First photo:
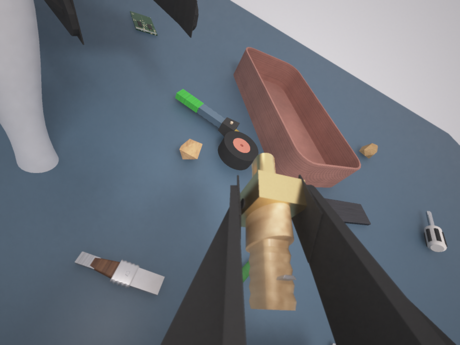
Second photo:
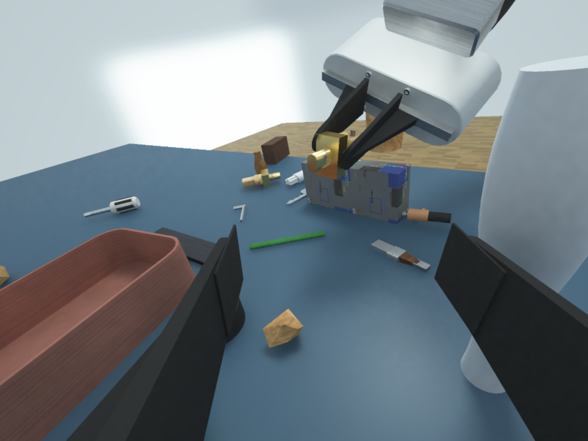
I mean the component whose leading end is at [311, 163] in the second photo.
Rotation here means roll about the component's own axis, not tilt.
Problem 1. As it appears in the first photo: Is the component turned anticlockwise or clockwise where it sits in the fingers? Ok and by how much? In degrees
clockwise, 18°

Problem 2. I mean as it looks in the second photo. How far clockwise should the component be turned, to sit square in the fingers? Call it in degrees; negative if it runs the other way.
+18
